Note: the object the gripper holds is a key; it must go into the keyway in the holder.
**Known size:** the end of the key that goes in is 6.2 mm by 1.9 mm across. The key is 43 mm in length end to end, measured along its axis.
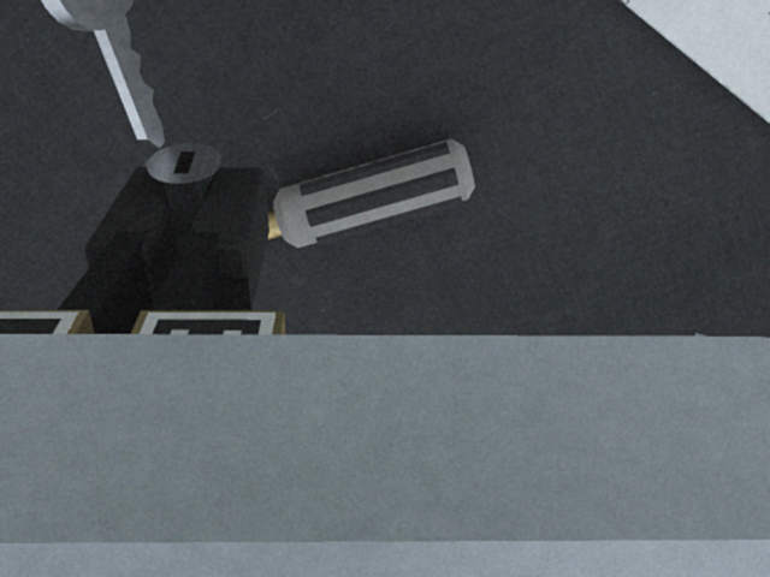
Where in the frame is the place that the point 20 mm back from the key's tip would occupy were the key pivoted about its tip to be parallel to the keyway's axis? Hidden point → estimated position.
(132, 30)

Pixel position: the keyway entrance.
(184, 162)

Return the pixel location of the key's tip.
(157, 144)

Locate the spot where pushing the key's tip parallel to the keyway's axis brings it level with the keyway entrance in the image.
(158, 147)

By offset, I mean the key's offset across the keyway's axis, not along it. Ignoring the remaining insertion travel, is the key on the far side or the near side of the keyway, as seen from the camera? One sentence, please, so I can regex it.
It is on the far side.

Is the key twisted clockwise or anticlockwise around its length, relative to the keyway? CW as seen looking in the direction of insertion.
Clockwise

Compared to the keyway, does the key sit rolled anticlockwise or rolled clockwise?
Clockwise

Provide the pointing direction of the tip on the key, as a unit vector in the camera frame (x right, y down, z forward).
[0.12, 0.73, 0.68]

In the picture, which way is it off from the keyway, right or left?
left

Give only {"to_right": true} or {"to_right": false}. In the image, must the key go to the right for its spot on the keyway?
{"to_right": true}

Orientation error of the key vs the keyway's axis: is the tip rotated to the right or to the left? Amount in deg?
Right, 8°

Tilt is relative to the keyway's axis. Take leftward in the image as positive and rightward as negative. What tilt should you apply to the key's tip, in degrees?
8°

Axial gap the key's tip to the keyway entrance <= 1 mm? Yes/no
Yes

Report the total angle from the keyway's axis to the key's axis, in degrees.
8°
